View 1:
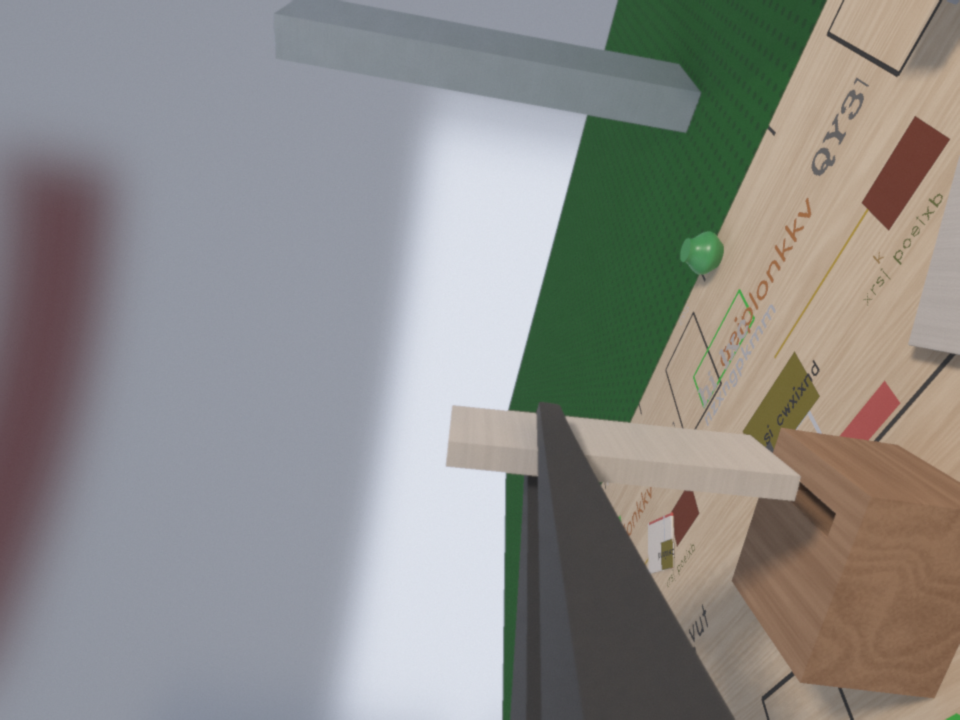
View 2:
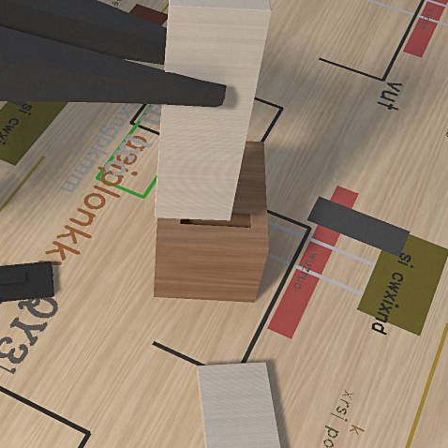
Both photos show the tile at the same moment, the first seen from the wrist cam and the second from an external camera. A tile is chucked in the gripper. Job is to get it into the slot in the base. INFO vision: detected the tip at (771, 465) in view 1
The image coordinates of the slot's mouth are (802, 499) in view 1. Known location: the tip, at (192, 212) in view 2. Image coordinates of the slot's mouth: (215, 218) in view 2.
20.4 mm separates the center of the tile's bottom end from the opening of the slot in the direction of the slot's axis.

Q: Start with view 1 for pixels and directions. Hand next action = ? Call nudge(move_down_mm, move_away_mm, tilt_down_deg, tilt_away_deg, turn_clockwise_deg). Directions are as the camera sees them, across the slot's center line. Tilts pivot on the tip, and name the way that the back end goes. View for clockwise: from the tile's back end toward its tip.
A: nudge(8.5, 15.8, -2, -2, 2)
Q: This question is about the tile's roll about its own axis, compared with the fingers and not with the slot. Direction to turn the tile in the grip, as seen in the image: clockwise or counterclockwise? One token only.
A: clockwise
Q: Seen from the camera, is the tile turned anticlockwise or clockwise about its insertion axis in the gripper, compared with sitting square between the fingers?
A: Anticlockwise
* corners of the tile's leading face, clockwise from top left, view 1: (750, 435), (801, 476), (795, 500), (745, 456)
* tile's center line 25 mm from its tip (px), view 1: (684, 456)
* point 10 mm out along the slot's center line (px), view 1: (772, 494)
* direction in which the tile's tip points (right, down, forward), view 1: [0.99, 0.10, 0.04]
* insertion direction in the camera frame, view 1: [0.99, 0.15, 0.07]
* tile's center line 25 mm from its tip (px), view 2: (198, 166)
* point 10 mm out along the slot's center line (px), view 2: (218, 203)
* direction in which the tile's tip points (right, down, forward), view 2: [-0.05, 0.59, 0.81]
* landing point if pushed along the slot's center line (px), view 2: (188, 243)
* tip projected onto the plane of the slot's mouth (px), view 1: (839, 475)
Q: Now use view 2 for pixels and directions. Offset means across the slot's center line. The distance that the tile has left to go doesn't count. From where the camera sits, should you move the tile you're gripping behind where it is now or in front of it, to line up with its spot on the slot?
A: Behind
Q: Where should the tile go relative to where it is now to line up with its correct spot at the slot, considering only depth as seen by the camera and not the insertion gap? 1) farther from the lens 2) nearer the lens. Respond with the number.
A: 1
